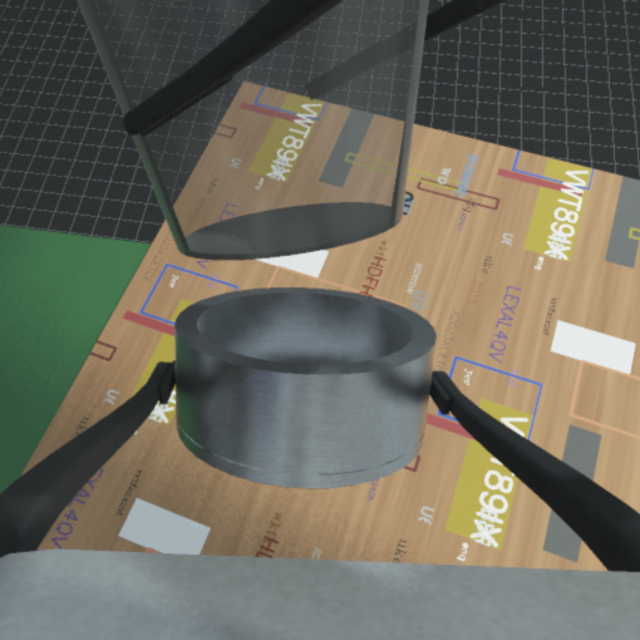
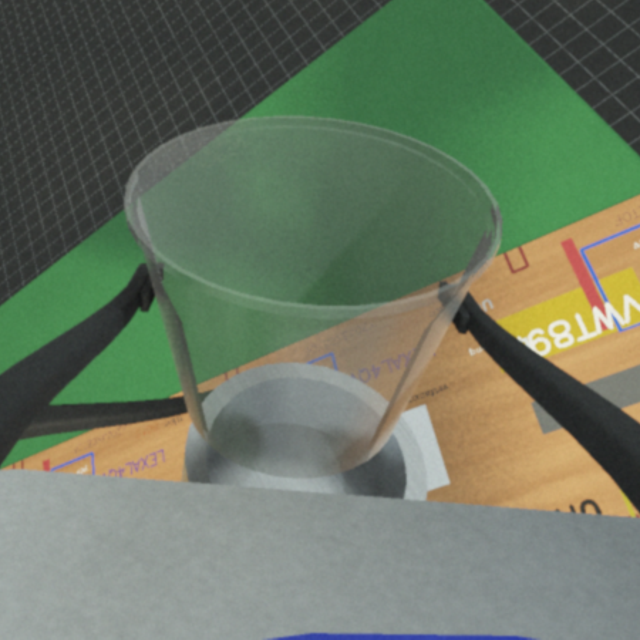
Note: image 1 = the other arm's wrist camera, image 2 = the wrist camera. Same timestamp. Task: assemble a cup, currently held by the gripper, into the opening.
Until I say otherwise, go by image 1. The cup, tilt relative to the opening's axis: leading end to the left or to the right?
Right
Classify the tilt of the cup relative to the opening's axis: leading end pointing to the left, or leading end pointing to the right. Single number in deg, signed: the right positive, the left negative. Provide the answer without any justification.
10
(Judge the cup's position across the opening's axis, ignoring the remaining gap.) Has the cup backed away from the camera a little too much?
No
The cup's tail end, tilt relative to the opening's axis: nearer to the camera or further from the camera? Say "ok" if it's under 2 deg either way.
ok
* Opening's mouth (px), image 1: (304, 323)
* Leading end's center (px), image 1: (288, 229)
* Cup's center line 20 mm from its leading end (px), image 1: (276, 139)
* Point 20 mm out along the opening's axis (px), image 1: (308, 243)
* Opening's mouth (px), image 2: (306, 458)
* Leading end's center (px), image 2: (290, 394)
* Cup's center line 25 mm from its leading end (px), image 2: (299, 313)
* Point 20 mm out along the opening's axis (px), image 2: (320, 413)
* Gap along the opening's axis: 24.6 mm
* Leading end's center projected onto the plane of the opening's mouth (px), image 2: (276, 451)
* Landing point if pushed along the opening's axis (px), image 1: (284, 331)
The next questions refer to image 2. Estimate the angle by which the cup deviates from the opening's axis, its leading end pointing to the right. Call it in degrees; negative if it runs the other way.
7
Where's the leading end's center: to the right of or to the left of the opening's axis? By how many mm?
Left, 8.0 mm
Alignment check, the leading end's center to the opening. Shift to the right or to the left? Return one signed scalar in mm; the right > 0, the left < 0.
8.0
